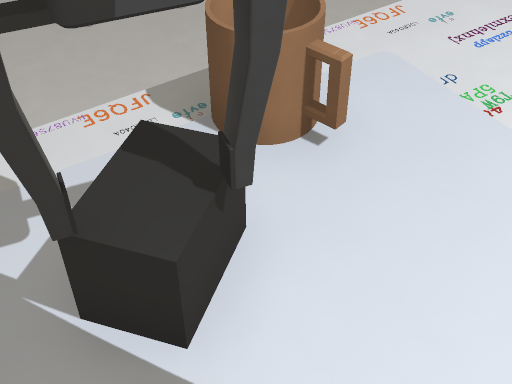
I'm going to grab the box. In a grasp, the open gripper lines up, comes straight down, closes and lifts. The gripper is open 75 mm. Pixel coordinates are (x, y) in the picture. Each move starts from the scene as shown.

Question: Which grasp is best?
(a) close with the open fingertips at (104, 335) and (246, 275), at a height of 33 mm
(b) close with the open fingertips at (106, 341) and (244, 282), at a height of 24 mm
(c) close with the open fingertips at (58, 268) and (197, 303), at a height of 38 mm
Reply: (c)
